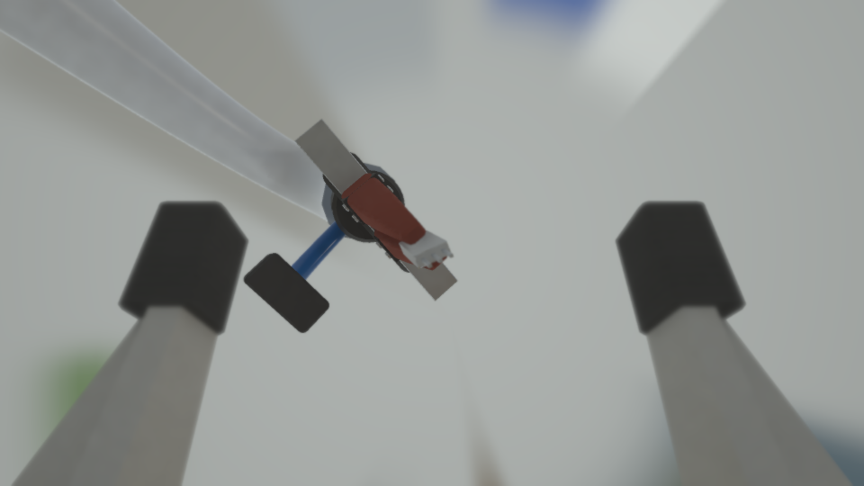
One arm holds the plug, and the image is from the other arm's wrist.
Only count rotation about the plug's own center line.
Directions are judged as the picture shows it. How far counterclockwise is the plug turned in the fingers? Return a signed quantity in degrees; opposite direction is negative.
-17
